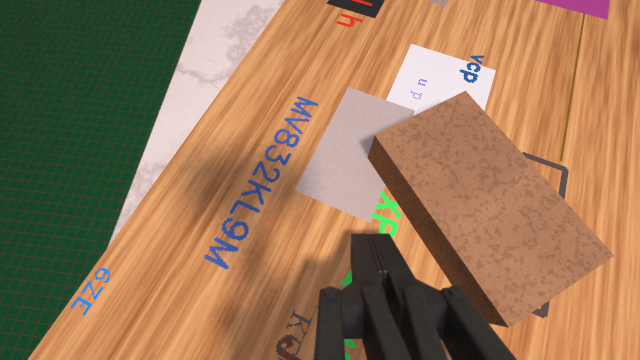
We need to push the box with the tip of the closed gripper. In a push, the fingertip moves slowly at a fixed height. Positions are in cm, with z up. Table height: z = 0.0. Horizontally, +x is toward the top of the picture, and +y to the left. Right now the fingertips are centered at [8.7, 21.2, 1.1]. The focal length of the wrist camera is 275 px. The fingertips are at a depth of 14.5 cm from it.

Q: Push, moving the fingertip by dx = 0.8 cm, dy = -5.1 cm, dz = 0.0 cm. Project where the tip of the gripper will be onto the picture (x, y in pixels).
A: [464, 231]

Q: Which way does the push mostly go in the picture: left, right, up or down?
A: right

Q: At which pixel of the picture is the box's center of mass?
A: [470, 198]

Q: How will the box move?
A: It slides, and turns counterclockwise by about 20° (seen from above).

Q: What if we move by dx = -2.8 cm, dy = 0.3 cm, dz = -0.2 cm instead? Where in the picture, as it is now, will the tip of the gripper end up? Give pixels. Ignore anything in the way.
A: [367, 304]
